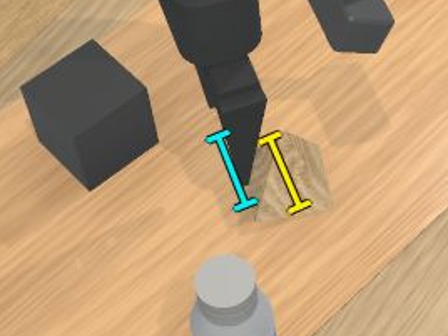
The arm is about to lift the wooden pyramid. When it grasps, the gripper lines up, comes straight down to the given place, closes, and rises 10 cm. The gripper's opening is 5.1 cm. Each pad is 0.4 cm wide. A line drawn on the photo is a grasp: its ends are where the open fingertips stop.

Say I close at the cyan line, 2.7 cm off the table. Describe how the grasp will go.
The fingers miss it, and close on air.
